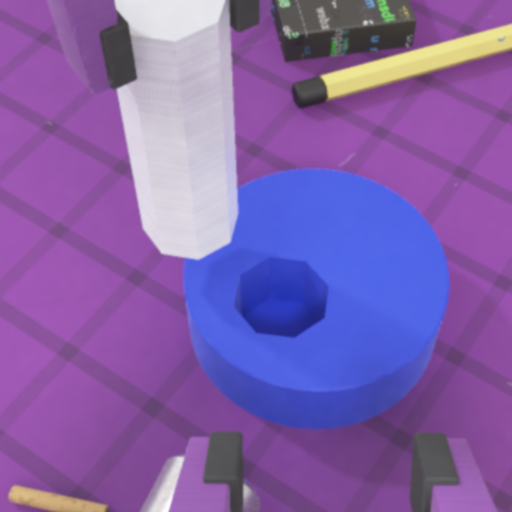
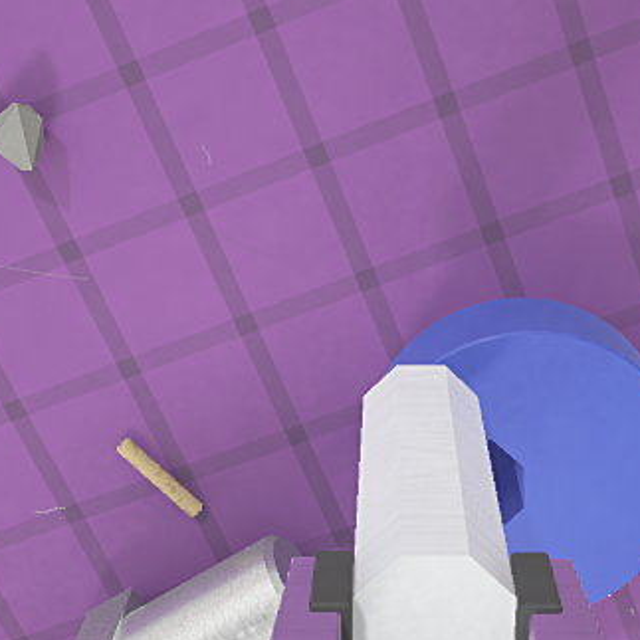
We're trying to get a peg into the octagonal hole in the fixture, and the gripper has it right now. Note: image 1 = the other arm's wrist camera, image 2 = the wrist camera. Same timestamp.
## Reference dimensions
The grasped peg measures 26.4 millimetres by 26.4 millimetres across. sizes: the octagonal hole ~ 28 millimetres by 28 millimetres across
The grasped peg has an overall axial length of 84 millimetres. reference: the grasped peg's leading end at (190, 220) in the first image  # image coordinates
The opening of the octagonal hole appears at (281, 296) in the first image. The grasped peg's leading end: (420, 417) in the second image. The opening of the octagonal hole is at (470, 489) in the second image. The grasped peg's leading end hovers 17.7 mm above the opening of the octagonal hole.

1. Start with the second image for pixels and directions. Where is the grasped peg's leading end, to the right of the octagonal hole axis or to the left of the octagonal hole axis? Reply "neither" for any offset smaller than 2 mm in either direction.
left
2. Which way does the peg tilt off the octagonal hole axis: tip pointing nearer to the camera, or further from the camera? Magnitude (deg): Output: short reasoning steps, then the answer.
If it were straight, the peg would be seen about 24° from end-on
It's seen about 24° from end-on
Its rear end leans 24 - 24 = 0°
Final answer: 0°
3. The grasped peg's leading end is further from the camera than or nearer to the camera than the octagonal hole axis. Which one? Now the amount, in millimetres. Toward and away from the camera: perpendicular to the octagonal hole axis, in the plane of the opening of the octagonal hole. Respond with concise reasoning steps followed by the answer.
The second image: tip at (420, 417), octagonal hole at (470, 489)
The first image: tip at (190, 220), octagonal hole at (281, 296)
Let g be the gap along the axis, d the offset away from the second image's camera, and s the offset to the right in the second image
s ≈ -10.3 mm
In the second image it looks -18.2 mm out along the axis: 0.47 g + 0.88 d + 0.03 s = -18.2
In the first image it looks 21.9 mm out along the axis: 0.53 g - 0.62 d + 0.58 s = 21.9
Solving: g = 17.7 mm, d = -29.8 mm
Final answer: nearer, 29.8 mm
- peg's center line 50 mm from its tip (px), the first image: (177, 103)
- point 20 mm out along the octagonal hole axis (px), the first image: (282, 259)
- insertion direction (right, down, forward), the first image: [-0.02, 0.54, 0.84]
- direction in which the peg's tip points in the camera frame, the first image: [-0.02, 0.54, 0.84]
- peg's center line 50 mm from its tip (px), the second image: (427, 523)
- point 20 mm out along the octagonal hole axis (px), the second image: (476, 528)
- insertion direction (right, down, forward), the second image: [0.01, -0.37, 0.93]
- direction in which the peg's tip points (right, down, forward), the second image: [0.01, -0.37, 0.93]
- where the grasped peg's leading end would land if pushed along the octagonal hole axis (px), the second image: (418, 388)
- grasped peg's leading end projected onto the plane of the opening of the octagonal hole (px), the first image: (194, 254)
